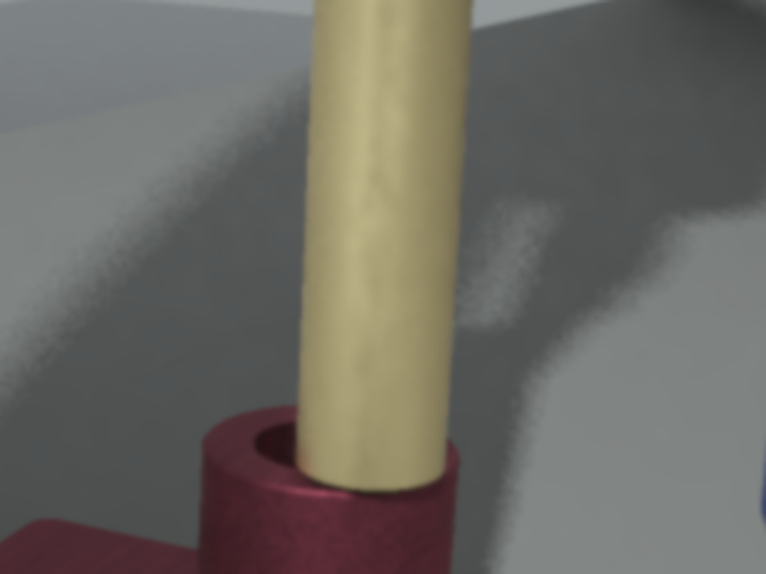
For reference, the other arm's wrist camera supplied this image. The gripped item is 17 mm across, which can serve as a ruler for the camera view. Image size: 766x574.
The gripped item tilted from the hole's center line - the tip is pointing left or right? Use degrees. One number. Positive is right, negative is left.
1

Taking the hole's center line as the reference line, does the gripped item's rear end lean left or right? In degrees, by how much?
1° left

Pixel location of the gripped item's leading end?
(370, 462)

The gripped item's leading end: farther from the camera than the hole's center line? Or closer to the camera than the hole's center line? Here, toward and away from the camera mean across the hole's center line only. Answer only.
Closer

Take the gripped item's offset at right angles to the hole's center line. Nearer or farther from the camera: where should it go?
farther

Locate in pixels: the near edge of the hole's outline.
(328, 473)

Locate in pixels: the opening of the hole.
(330, 446)

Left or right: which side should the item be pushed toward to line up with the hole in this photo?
left

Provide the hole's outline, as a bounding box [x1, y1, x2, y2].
[252, 419, 408, 473]

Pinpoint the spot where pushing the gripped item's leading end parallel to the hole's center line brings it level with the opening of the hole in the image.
(369, 475)

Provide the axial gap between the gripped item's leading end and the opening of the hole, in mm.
1.5
